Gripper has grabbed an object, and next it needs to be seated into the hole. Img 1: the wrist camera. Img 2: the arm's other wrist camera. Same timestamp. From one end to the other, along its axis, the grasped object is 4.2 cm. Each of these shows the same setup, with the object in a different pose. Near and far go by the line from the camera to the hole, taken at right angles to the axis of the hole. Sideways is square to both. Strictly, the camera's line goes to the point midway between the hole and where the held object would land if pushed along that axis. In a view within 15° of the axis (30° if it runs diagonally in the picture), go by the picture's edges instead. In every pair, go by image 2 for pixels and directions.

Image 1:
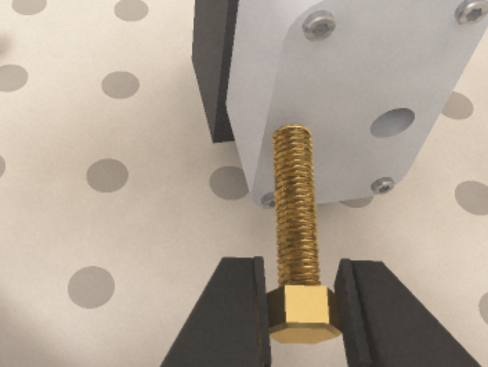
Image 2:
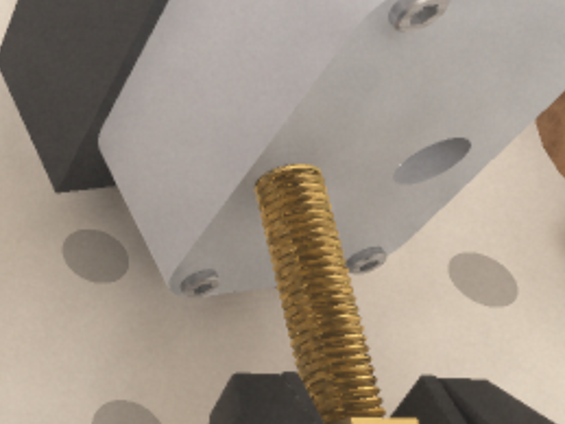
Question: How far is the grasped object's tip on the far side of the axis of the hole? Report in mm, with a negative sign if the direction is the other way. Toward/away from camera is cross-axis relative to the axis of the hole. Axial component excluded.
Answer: -17.4
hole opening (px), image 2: (431, 162)
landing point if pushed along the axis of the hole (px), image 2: (283, 172)

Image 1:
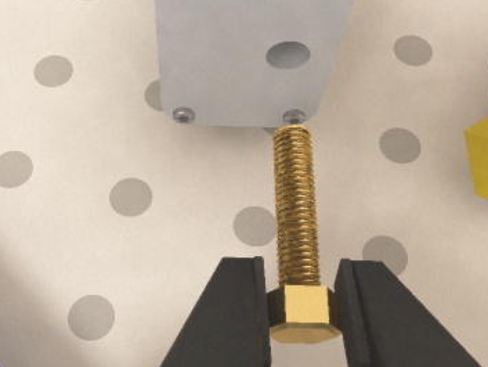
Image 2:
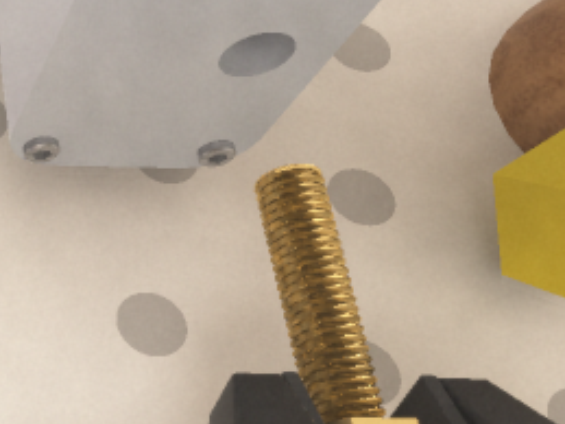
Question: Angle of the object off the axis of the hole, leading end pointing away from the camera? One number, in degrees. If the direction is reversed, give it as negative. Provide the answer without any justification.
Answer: 0
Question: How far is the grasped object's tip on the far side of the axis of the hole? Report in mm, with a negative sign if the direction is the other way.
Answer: 0.0
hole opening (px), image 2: (256, 55)
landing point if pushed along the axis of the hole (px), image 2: (256, 55)

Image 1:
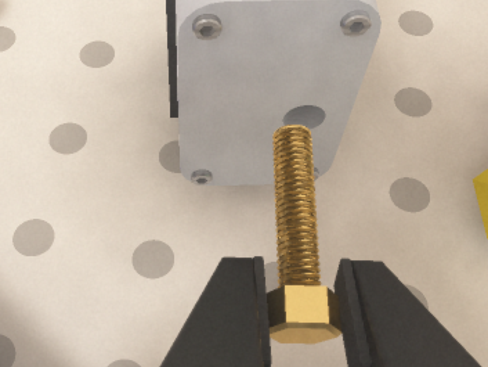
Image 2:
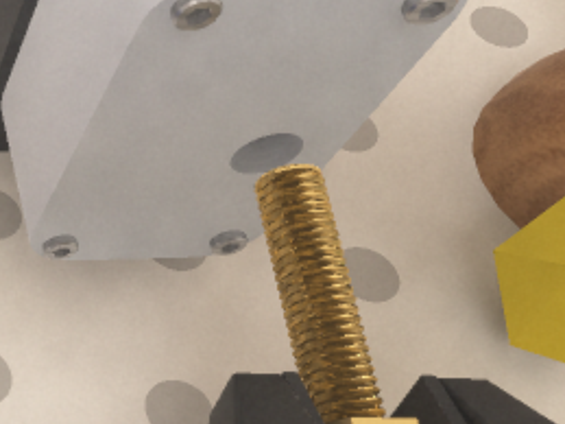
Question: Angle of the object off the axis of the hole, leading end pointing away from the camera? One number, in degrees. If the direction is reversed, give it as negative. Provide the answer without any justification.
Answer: -1
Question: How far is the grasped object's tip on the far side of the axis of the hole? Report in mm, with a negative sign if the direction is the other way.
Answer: -11.3
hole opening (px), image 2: (266, 154)
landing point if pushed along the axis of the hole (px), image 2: (261, 110)
